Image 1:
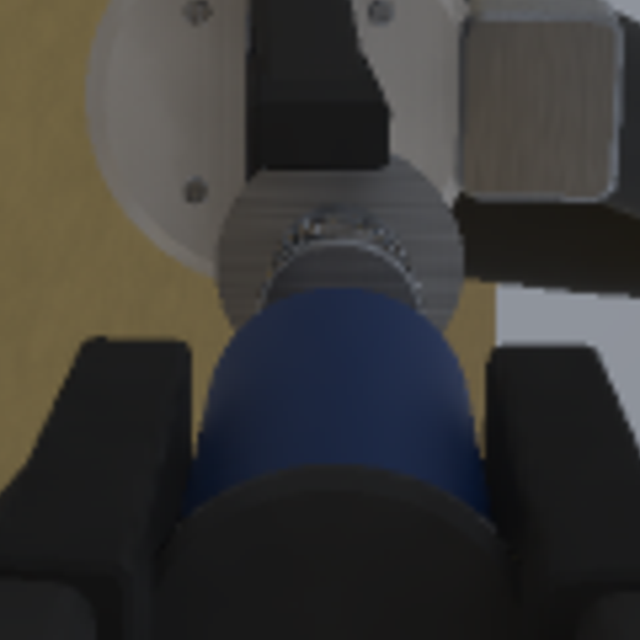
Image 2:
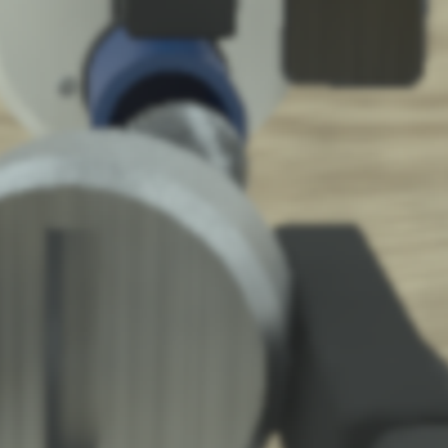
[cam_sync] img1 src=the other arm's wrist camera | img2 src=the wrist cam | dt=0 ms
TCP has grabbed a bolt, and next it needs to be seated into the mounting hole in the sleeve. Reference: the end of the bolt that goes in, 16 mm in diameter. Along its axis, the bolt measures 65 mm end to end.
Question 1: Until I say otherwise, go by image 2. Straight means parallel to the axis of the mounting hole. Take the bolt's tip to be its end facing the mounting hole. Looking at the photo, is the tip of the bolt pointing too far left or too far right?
It's pointing too far right.

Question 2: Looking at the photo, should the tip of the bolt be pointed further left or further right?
It should be pointed further left.
